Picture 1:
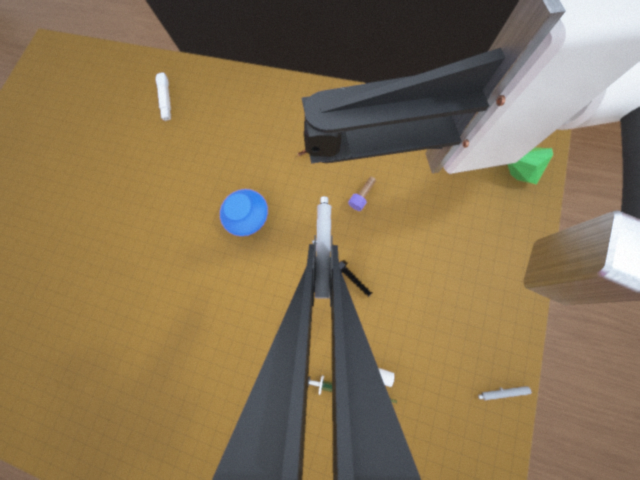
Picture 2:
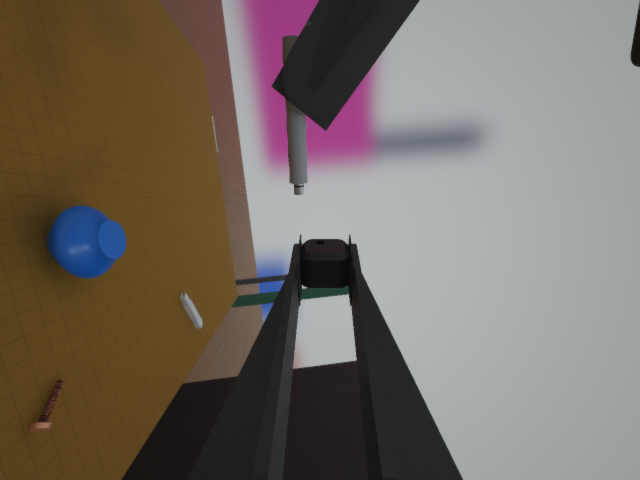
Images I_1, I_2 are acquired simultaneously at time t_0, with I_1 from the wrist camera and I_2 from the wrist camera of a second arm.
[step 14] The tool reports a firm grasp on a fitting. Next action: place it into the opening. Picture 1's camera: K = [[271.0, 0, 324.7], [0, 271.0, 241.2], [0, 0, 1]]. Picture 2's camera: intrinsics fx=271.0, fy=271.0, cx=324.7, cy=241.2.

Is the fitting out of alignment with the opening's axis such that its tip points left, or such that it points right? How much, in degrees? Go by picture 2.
0 deg
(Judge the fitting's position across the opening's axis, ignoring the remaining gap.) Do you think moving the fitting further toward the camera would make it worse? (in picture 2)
Yes
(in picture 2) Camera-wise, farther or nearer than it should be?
Nearer
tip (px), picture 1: (324, 198)
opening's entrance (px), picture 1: (315, 149)
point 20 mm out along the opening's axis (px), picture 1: (314, 182)
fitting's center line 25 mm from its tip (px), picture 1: (323, 241)
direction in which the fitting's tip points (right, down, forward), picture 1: [0.02, -0.96, 0.28]
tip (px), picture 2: (299, 194)
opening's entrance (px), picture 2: (320, 242)
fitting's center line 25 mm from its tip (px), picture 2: (296, 130)
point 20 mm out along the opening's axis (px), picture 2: (319, 201)
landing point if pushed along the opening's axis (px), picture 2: (301, 247)
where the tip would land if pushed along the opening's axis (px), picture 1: (325, 158)
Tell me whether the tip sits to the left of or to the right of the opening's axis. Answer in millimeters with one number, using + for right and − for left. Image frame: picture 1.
5.7
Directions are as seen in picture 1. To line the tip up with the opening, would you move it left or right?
left
